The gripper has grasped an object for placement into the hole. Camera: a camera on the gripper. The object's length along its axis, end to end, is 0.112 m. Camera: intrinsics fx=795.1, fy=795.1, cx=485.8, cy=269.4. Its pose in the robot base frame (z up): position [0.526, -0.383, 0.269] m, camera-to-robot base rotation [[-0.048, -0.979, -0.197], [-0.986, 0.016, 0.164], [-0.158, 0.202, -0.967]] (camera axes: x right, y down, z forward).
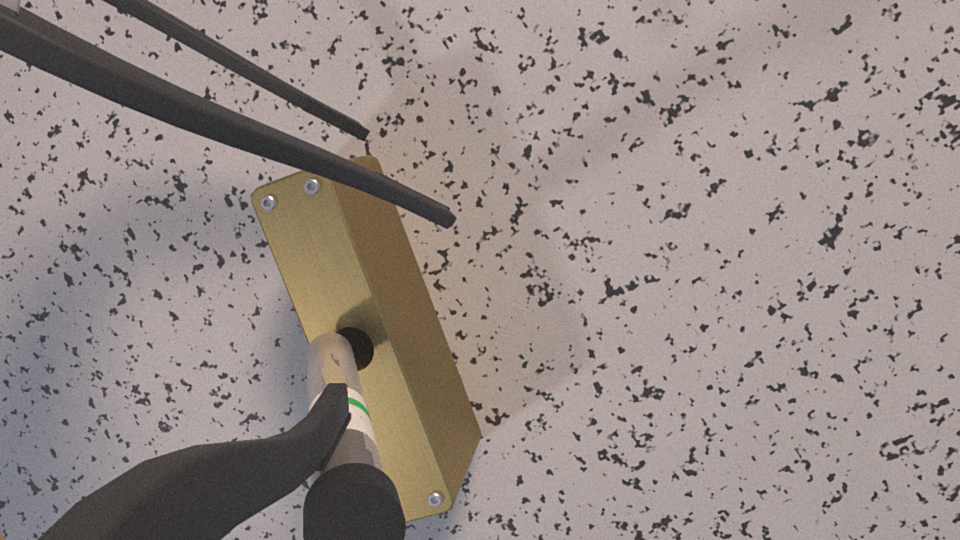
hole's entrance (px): [351, 349]
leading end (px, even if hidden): [329, 354]
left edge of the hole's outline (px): [329, 348]
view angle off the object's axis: 14°
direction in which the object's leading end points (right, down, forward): [-0.23, -0.15, 0.96]
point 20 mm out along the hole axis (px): [328, 371]
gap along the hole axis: 5.4 mm
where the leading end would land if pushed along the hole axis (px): [335, 348]
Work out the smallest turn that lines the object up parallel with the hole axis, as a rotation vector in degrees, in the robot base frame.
[-22, -2, 0]
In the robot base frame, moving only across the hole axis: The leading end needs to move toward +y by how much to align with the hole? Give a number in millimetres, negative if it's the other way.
-4.9
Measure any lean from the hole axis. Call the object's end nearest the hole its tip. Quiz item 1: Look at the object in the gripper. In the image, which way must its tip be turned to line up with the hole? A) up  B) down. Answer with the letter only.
A
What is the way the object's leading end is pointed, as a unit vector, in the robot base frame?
[-0.04, 0.38, -0.92]
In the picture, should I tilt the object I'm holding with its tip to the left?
No
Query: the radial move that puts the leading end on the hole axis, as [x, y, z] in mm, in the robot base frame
[-0.3, -4.9, 0.0]
